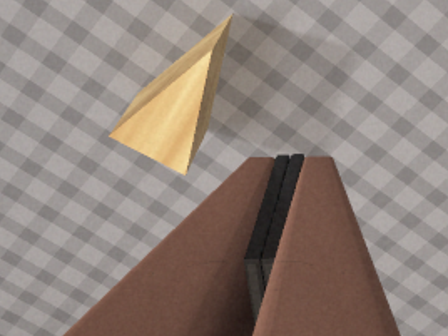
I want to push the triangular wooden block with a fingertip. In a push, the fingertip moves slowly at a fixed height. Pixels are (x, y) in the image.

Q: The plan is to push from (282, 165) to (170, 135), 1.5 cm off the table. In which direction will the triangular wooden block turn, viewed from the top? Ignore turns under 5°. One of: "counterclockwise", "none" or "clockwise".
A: clockwise
